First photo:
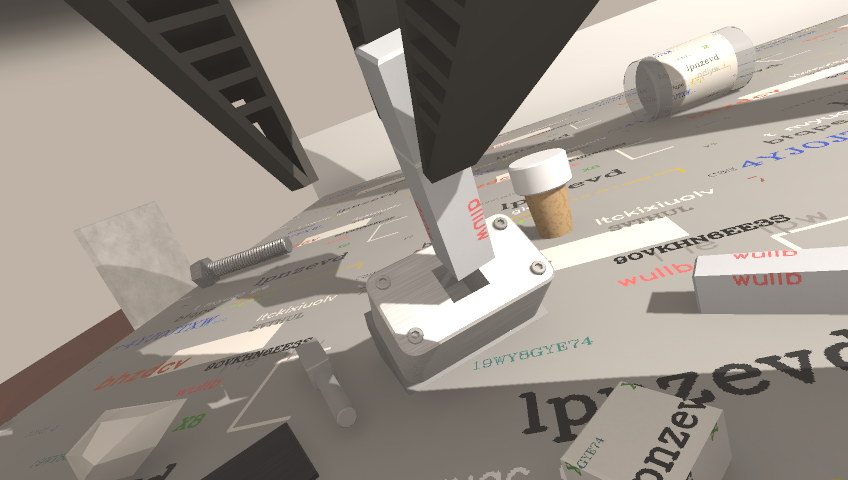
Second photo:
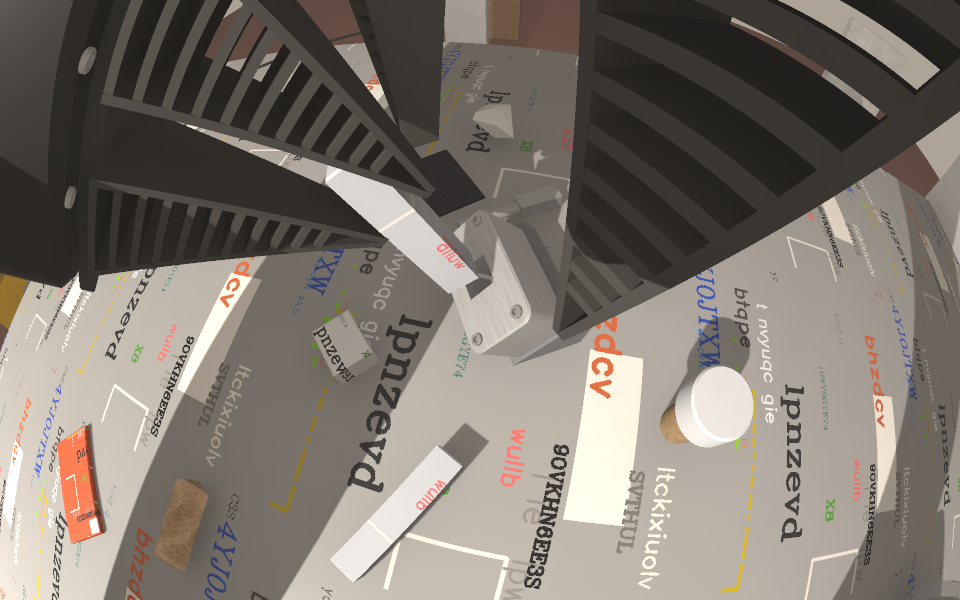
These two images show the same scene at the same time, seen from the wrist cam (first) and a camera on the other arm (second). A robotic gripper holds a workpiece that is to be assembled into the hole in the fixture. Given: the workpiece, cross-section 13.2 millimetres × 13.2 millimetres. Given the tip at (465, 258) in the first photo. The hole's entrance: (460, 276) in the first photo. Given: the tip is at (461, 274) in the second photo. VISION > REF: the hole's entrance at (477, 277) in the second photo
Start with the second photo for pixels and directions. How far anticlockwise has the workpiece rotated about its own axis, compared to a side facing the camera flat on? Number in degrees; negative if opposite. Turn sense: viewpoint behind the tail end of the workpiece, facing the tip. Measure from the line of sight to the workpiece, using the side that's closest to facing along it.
-22.2
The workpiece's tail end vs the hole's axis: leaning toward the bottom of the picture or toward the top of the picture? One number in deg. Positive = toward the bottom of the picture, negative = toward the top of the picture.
-19.0
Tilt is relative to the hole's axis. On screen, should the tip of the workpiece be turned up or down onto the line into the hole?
up
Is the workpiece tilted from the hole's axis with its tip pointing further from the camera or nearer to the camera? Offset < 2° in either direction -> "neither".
Further
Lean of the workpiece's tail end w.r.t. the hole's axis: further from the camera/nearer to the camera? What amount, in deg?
Nearer, 5.4°
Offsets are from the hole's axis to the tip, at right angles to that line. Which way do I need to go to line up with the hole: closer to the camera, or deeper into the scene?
Deeper into the scene.
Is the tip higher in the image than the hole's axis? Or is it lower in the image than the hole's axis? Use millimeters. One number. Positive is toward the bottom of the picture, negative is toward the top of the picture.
+1
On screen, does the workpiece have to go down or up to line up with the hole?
Up
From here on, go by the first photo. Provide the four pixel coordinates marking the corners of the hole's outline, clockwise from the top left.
(431, 270), (466, 252), (490, 283), (453, 303)
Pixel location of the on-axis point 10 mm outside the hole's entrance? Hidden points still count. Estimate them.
(462, 260)
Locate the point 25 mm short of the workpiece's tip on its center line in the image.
(445, 197)
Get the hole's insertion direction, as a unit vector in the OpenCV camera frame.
[0.00, 0.57, 0.82]
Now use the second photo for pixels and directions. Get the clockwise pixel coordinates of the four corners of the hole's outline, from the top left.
(461, 273), (483, 254), (494, 281), (470, 300)
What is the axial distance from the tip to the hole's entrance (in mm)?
10 mm
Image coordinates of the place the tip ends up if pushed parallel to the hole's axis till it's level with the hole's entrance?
(478, 279)
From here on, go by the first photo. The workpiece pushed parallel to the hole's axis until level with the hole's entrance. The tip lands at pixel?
(463, 275)
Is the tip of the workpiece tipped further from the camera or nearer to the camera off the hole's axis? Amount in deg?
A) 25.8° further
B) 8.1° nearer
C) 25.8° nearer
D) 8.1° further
B
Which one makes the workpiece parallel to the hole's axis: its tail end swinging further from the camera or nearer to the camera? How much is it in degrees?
Nearer, 8.1°
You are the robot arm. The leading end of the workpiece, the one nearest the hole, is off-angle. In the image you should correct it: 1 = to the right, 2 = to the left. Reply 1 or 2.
2
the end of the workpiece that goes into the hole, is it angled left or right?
right
